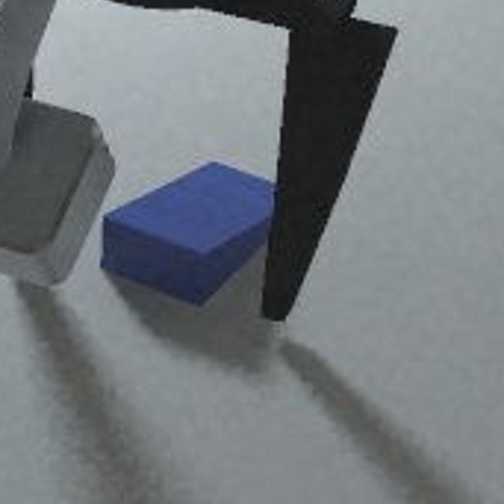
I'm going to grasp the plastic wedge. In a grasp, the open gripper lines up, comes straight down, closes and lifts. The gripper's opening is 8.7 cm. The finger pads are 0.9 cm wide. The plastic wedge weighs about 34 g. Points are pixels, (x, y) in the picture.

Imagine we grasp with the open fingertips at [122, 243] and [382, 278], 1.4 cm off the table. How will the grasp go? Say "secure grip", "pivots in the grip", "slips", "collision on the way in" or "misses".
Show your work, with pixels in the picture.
Way in: a finger hits the plastic wedge at [124, 222].
Answer: collision on the way in
